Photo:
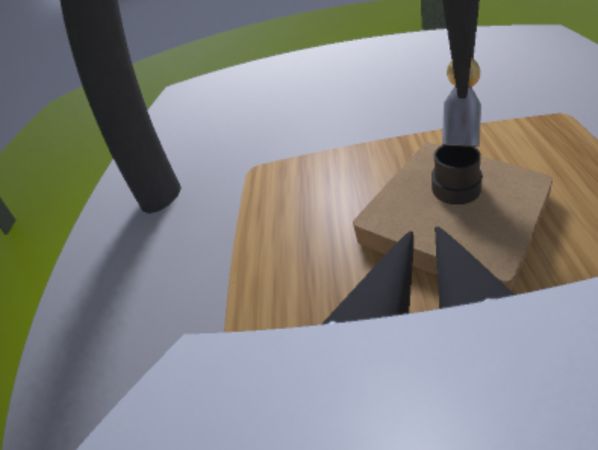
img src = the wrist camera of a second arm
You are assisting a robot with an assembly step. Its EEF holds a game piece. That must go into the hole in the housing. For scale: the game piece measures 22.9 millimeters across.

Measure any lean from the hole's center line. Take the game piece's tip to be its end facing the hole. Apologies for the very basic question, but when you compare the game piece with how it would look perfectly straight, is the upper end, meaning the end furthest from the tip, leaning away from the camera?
Yes
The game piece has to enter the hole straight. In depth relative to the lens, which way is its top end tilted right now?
Away from the lens
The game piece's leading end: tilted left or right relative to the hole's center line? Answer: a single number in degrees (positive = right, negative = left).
-1
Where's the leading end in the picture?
(460, 145)
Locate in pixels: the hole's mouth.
(457, 154)
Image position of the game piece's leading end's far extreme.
(460, 145)
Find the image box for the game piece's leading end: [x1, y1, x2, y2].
[442, 144, 478, 146]
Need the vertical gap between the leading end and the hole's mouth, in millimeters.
6 mm
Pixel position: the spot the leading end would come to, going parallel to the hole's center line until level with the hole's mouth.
(460, 154)
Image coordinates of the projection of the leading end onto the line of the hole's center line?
(457, 146)
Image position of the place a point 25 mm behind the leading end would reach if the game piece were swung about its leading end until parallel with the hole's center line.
(461, 108)
